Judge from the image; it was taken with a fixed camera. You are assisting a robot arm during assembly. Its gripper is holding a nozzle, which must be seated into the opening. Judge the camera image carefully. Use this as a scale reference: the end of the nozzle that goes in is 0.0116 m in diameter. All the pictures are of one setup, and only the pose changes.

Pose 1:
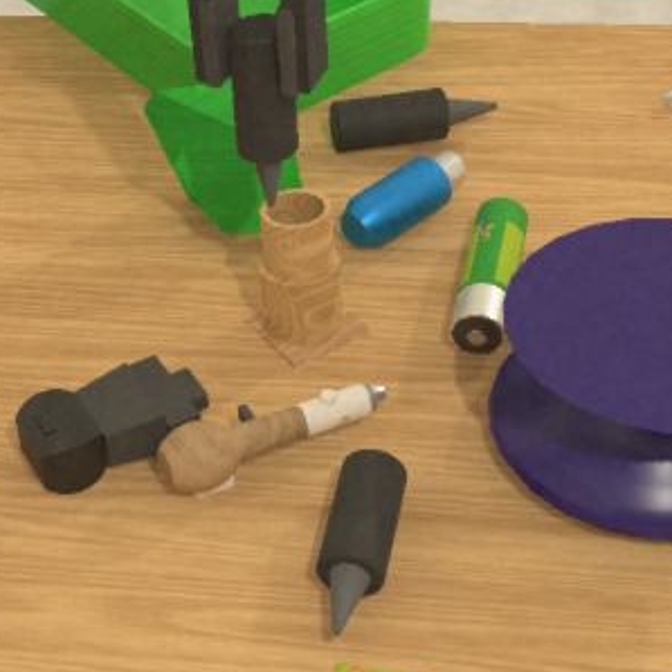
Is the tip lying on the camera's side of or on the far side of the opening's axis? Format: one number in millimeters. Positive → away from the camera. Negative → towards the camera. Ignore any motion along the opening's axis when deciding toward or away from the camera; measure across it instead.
3.2
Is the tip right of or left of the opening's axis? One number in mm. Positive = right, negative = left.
-7.8
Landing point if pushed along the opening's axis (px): [271, 205]
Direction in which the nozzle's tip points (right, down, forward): [0.12, 0.79, 0.60]

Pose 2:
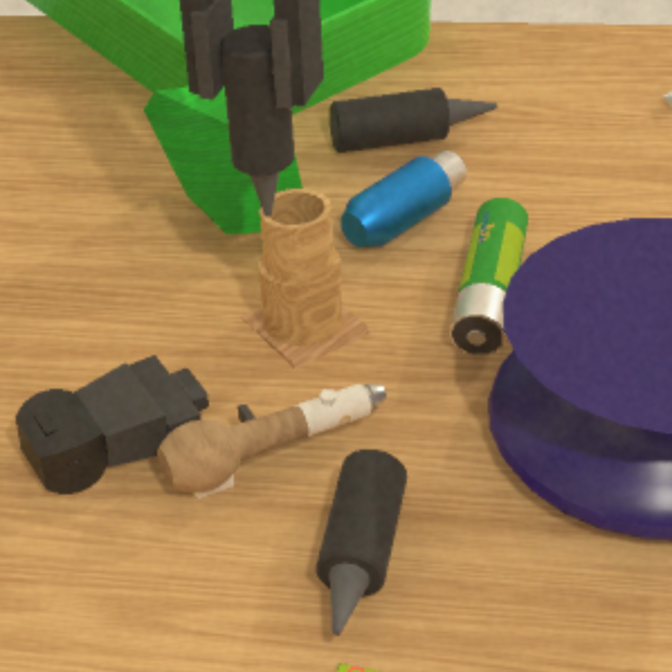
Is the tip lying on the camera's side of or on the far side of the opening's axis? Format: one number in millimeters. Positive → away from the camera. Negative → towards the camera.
-4.4
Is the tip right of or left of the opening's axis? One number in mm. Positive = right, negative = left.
-9.1
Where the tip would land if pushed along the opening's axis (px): [268, 218]
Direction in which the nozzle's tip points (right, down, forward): [0.14, 0.77, 0.63]
